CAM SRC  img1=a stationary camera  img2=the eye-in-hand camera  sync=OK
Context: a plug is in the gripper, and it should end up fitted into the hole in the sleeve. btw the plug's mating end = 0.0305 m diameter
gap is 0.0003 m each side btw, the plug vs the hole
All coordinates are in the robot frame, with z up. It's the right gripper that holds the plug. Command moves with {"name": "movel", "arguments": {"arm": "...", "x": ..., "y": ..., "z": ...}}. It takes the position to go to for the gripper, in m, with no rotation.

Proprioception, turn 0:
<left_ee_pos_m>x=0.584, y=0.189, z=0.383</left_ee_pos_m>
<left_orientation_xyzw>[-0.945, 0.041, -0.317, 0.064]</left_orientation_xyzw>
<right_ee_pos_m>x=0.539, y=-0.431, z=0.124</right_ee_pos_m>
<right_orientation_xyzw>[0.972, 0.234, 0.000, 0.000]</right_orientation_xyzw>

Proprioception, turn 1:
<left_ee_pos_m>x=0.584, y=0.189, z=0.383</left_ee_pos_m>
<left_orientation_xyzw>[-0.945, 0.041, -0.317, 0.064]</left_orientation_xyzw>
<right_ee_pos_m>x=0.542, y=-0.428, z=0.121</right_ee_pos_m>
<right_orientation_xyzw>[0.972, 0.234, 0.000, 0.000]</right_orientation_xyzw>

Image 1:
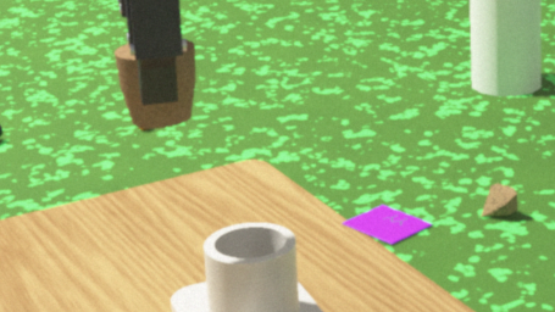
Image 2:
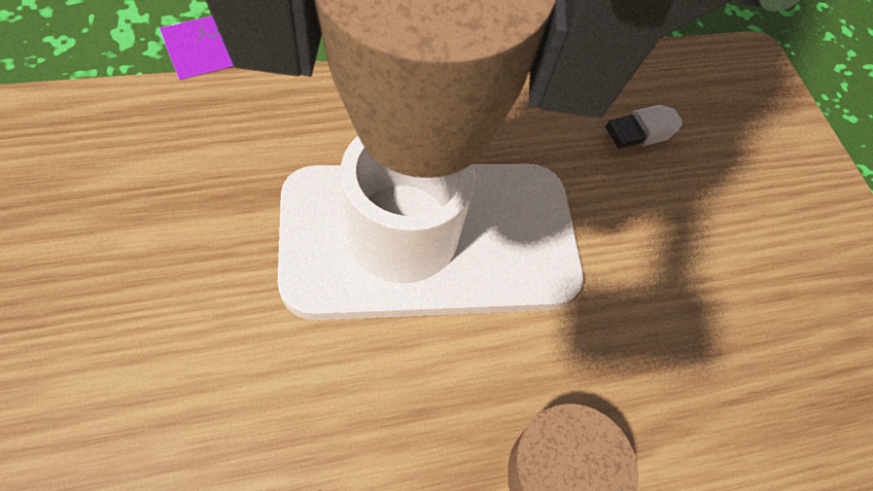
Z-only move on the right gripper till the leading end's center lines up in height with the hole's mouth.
{"name": "movel", "arguments": {"arm": "right", "x": 0.542, "y": -0.428, "z": 0.059}}
